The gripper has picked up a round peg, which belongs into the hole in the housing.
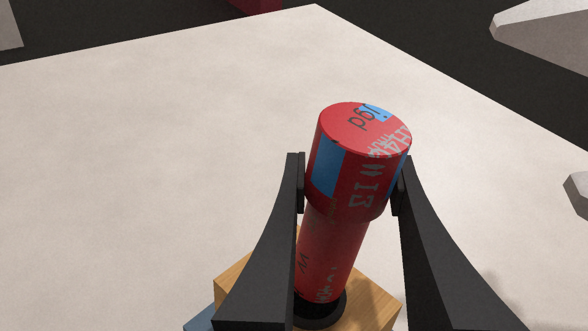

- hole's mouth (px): (310, 292)
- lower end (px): (316, 278)
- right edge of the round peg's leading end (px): (344, 285)
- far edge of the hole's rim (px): (315, 269)
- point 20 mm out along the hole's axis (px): (316, 260)
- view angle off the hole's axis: 34 deg
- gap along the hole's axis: 3.1 mm
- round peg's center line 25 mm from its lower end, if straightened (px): (325, 236)
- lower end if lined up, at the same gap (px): (311, 288)

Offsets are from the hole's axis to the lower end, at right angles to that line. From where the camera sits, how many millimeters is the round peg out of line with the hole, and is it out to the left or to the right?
1.3 mm, to the right

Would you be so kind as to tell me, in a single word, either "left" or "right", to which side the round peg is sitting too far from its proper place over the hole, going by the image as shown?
right

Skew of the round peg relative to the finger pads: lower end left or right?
left

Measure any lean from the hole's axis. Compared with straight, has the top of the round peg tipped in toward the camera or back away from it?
It has tipped 2 degrees back away from the camera.

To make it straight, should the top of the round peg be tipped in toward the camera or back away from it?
It should be tipped 2 degrees in toward the camera.

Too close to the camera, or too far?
Too far.

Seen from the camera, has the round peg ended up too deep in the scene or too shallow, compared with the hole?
Too deep

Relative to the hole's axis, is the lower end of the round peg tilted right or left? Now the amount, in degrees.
4 deg left
